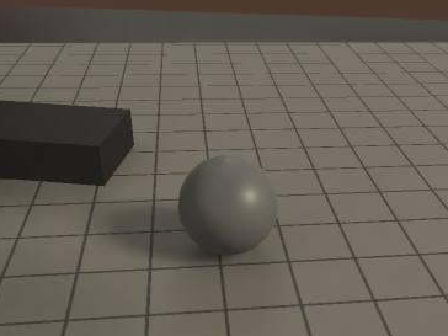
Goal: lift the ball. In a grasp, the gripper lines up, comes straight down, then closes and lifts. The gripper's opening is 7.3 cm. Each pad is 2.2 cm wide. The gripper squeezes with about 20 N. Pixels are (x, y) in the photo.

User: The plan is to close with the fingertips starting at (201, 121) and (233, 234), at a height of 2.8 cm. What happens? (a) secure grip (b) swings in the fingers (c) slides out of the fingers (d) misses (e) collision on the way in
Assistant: c
